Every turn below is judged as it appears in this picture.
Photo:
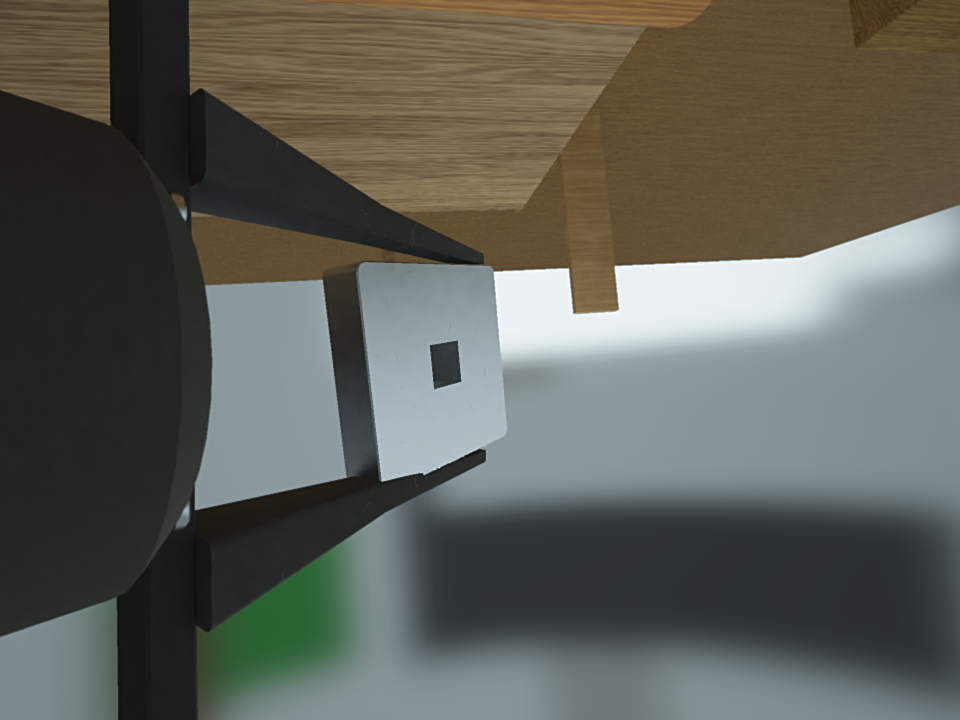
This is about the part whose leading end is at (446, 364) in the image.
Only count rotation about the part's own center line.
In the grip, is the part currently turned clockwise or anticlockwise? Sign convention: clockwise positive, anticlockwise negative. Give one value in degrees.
-7

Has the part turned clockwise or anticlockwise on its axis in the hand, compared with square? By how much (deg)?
anticlockwise, 7°
